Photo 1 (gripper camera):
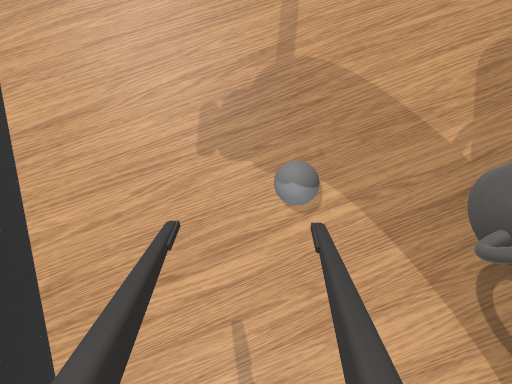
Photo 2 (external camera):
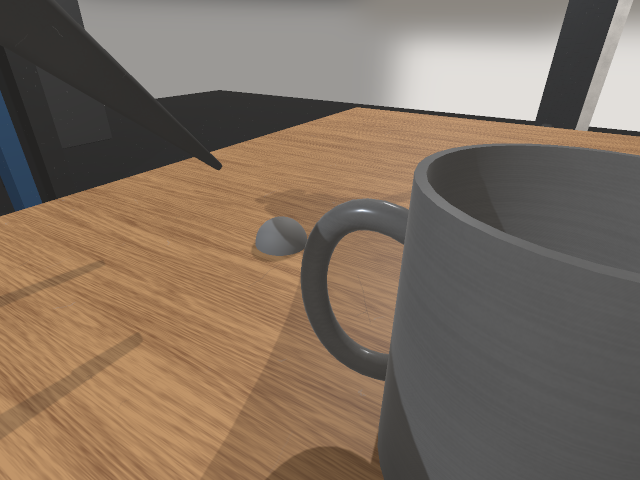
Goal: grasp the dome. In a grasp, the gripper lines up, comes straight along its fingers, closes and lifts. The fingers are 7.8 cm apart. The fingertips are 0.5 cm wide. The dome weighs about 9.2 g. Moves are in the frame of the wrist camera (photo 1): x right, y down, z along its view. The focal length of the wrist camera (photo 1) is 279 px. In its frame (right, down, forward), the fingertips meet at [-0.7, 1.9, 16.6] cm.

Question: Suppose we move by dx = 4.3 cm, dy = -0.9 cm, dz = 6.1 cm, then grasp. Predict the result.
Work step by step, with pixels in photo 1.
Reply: Open fingertips: [253, 203] and [349, 205]
Their height above the table: 0.8 cm
Way in: clear.
Between the pads: nothing. They close 0.2 cm short of it.
Answer: The fingers miss it, and close on air.

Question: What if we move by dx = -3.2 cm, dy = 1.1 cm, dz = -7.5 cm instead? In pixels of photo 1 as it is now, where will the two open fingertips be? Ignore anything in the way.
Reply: [19, 281] and [256, 285]

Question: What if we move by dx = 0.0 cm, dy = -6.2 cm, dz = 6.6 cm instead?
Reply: [201, 140] and [295, 141]
